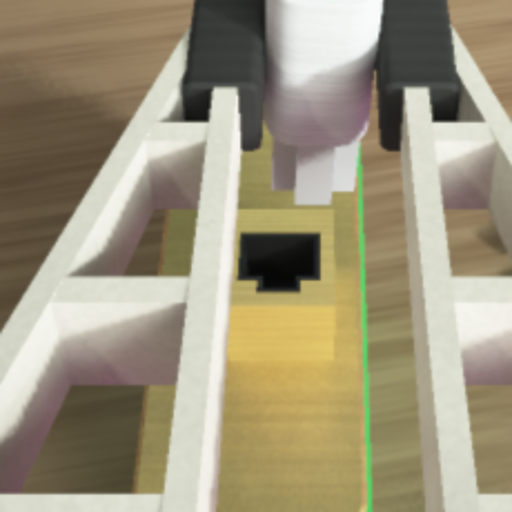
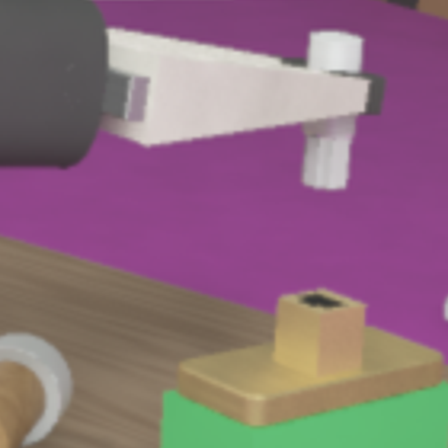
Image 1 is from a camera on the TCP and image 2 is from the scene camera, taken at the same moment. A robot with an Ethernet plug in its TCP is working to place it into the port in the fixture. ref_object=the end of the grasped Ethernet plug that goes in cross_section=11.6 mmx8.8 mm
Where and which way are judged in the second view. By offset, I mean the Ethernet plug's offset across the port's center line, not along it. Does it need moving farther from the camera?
Yes.
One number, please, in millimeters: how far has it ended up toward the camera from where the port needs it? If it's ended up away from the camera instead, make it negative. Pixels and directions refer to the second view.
+10 mm
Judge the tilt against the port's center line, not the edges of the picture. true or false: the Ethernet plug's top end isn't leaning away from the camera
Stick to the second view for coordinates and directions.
true
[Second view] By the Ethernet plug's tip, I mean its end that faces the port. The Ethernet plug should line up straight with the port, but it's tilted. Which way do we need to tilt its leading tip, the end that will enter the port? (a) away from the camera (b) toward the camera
b
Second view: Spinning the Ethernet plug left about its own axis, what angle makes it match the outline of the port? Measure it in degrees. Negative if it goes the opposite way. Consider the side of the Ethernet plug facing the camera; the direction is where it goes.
0
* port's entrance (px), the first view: (279, 256)
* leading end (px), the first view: (312, 171)
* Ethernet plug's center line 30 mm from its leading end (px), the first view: (321, 37)
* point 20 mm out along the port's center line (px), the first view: (276, 191)
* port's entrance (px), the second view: (321, 301)
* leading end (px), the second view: (323, 183)
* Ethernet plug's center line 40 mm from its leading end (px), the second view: (335, 48)
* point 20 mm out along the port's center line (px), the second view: (326, 236)
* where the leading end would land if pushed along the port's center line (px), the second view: (314, 310)
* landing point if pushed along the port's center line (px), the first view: (314, 303)
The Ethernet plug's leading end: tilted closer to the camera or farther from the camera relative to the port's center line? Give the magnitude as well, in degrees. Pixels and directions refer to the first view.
farther, 1 deg
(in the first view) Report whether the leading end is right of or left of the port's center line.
right
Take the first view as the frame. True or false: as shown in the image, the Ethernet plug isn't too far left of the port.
True
